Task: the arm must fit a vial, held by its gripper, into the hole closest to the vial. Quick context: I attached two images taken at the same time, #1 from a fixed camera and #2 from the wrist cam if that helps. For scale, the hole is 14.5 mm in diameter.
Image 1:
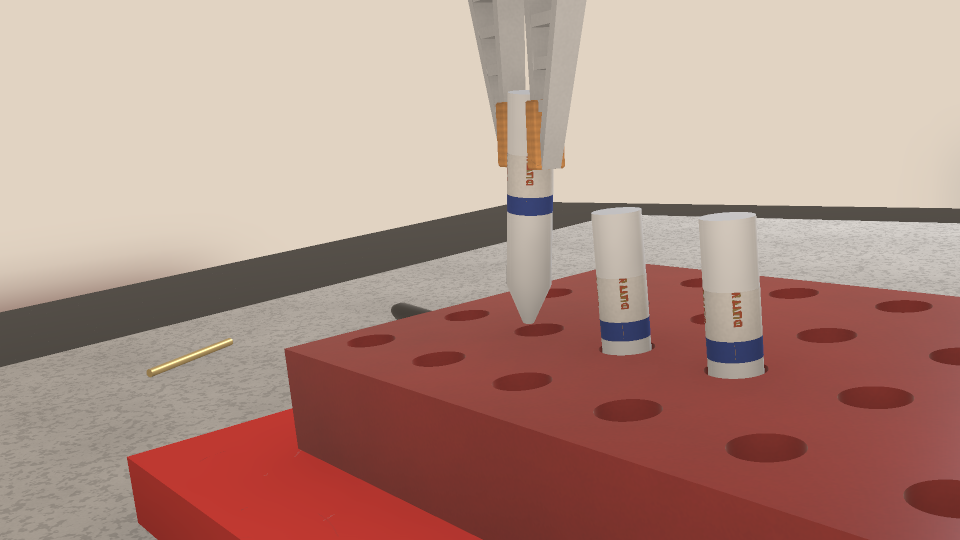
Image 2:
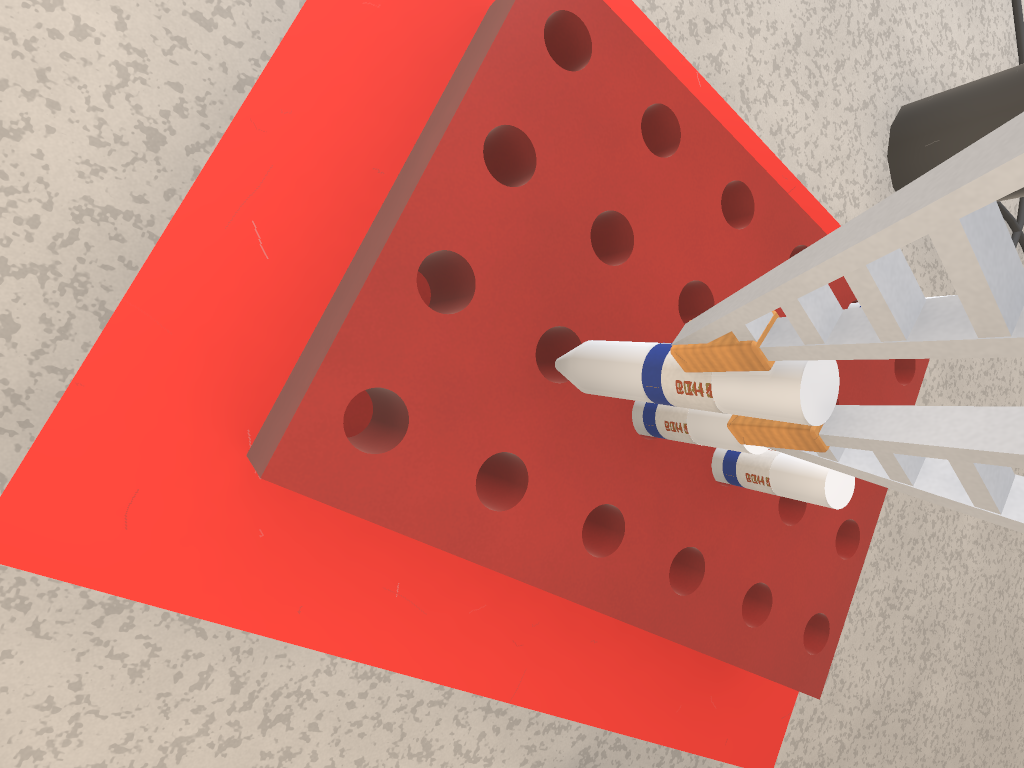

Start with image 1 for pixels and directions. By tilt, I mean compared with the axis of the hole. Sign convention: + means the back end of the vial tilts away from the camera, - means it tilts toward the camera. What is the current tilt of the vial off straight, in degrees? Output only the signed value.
-5
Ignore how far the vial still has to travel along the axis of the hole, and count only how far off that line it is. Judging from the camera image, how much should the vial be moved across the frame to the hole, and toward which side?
3 mm toward the right
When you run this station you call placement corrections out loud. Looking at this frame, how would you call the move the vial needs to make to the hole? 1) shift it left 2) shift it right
2
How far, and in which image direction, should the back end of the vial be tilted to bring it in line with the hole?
6° to the left
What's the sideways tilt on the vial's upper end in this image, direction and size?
Right, 6°
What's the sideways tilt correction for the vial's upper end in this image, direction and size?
Left, 6°
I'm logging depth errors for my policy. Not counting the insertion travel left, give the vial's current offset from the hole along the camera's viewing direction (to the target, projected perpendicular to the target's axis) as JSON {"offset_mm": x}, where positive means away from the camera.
{"offset_mm": -1}
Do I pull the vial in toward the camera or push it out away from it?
Push it out away from the camera, 1 mm.
